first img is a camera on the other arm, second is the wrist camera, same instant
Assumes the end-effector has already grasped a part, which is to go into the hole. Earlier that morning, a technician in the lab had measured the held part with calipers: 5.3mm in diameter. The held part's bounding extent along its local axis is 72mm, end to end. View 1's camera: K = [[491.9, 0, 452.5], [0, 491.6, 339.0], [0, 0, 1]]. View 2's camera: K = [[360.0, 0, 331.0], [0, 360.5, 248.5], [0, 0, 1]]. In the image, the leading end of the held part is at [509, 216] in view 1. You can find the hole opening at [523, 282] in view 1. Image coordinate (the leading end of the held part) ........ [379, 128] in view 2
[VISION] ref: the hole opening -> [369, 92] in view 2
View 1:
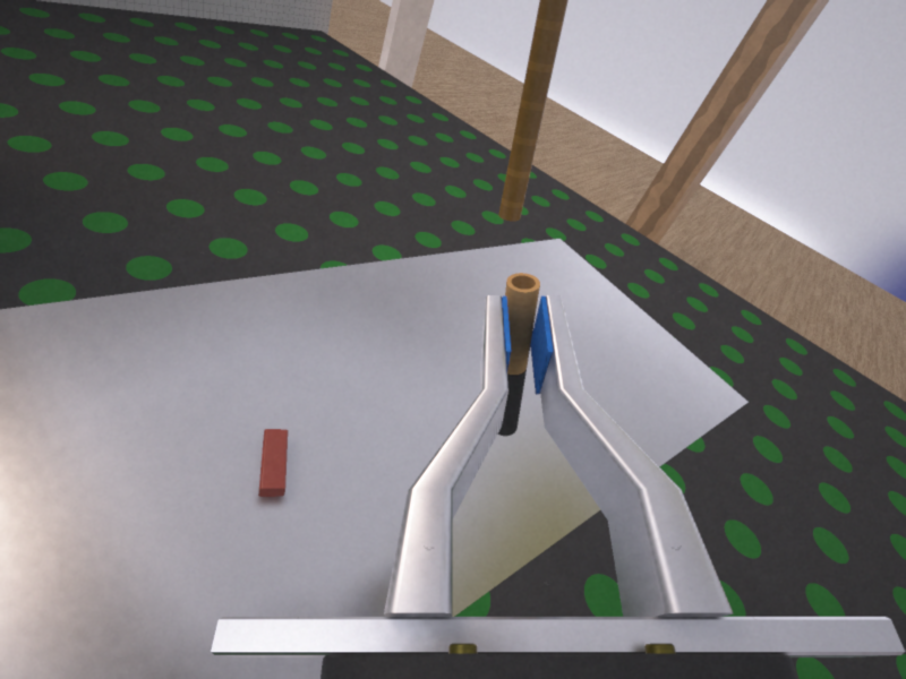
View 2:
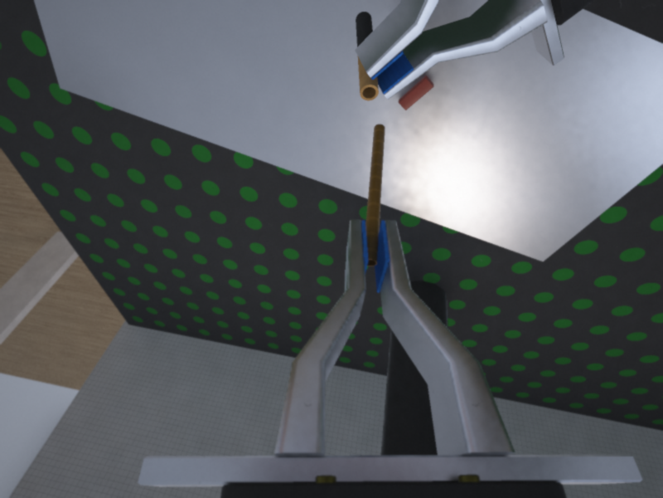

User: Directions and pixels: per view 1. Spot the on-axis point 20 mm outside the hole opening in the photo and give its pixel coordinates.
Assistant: [532, 214]
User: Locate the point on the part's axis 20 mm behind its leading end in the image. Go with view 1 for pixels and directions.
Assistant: [527, 130]
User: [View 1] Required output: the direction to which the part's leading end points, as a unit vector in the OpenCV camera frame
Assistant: [-0.12, 0.79, 0.61]
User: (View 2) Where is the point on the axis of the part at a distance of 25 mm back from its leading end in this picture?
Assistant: [376, 167]
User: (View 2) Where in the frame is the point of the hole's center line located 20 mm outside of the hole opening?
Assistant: [371, 122]
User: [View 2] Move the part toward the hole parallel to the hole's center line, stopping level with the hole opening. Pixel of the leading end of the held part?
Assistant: [376, 99]
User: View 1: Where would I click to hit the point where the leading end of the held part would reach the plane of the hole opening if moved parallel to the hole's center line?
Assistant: [502, 283]
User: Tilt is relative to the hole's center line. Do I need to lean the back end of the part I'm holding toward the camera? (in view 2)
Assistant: No.
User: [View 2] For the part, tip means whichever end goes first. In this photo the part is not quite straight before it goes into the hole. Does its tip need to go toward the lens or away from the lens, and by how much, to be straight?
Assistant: Toward the lens, 4°
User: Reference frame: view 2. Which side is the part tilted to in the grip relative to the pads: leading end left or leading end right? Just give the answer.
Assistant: right
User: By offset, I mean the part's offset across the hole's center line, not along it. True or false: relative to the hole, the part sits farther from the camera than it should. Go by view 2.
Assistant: True
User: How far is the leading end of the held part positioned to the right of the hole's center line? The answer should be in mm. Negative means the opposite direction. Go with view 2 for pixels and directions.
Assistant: 3.4
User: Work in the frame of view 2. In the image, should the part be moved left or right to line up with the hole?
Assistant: Left
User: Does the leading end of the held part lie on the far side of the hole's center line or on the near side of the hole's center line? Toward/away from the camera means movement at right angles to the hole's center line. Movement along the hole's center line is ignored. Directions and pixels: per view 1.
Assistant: near side
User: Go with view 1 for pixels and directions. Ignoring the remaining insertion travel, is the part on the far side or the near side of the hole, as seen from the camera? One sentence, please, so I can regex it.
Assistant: It is on the near side.
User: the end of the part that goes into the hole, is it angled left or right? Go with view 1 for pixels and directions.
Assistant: left
